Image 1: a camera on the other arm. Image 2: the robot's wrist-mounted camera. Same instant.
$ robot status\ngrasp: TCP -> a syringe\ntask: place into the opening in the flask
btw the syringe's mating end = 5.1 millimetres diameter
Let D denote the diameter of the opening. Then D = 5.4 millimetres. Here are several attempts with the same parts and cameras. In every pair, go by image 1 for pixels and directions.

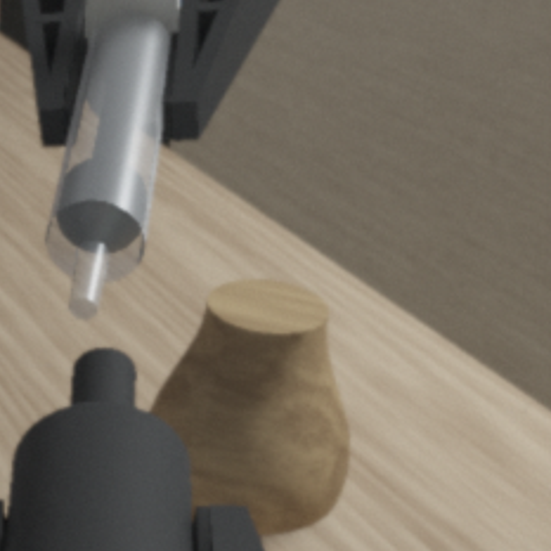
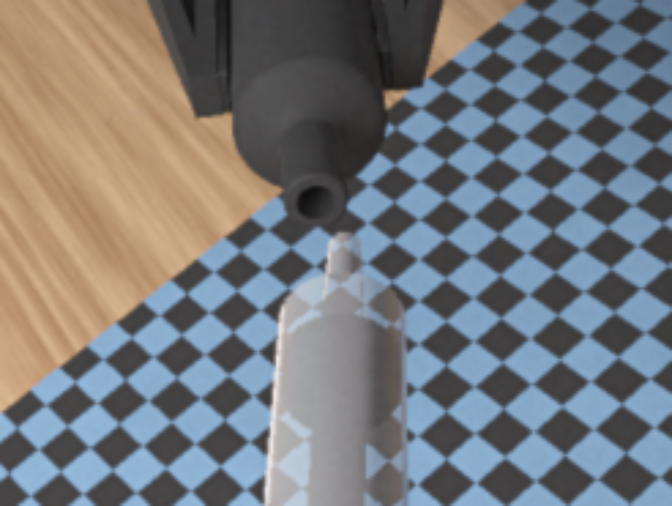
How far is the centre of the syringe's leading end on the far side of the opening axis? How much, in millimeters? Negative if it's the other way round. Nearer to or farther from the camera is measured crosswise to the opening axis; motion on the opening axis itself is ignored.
-1.2

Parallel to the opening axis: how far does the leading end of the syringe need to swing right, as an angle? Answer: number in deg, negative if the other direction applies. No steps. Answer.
+5

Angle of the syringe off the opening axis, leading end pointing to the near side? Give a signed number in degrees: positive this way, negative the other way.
-1
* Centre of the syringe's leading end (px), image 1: [83, 308]
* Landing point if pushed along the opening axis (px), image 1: [79, 362]

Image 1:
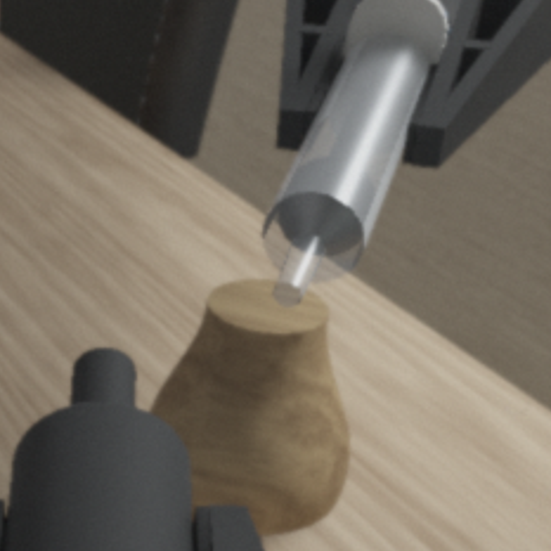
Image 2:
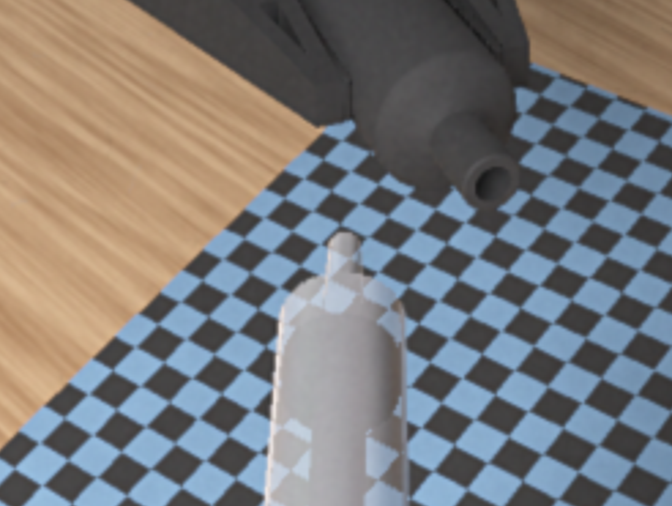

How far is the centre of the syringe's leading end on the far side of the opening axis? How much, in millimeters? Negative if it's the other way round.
-0.8

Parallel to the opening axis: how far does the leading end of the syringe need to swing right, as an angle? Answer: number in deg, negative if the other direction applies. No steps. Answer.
+18

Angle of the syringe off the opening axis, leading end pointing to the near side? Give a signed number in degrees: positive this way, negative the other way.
+6
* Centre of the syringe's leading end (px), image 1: [287, 295]
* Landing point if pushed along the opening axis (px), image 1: [294, 353]

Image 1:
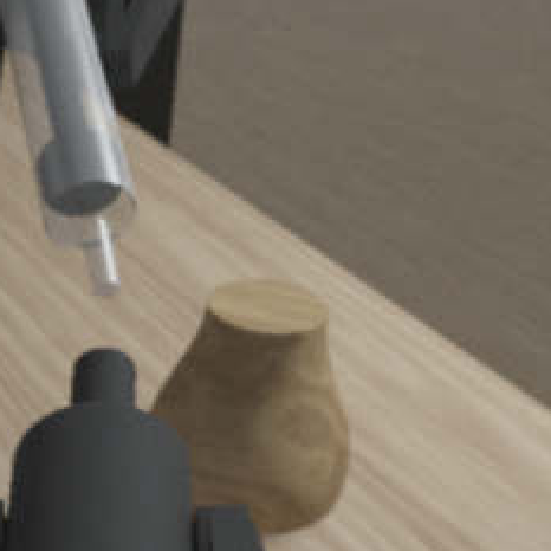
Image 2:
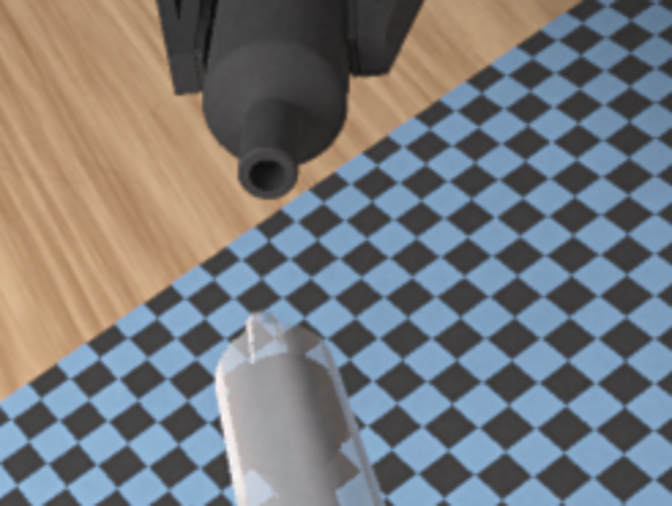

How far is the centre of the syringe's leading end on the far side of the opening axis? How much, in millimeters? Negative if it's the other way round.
+6.3

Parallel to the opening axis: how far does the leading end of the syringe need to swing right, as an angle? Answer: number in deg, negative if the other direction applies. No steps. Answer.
-12

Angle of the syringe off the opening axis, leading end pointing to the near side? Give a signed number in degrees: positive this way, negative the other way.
-13
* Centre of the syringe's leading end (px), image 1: [107, 290]
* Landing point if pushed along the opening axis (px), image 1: [103, 403]

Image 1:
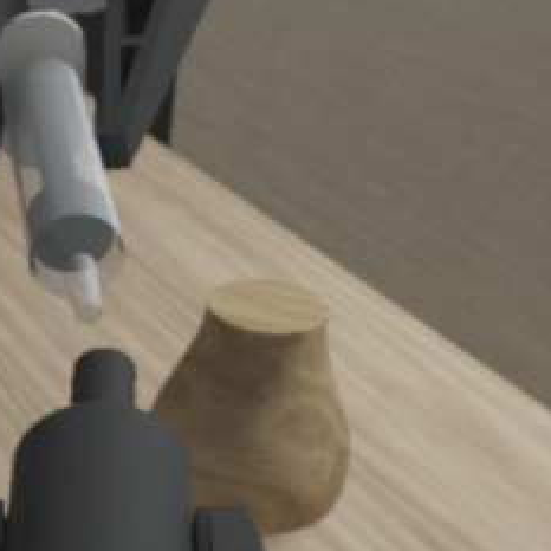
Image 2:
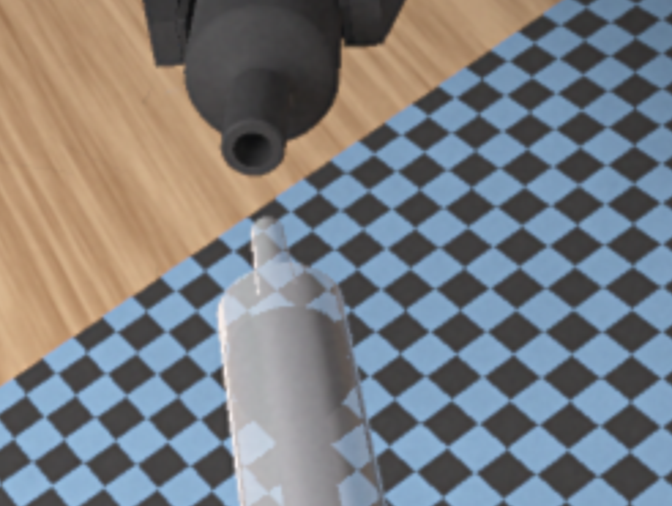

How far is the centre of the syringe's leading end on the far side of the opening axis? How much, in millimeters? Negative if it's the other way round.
+2.4

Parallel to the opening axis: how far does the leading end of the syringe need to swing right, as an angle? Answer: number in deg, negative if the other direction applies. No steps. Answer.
-9

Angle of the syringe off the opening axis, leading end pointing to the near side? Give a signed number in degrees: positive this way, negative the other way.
+4
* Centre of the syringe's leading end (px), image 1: [88, 314]
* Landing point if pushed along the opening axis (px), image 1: [85, 382]
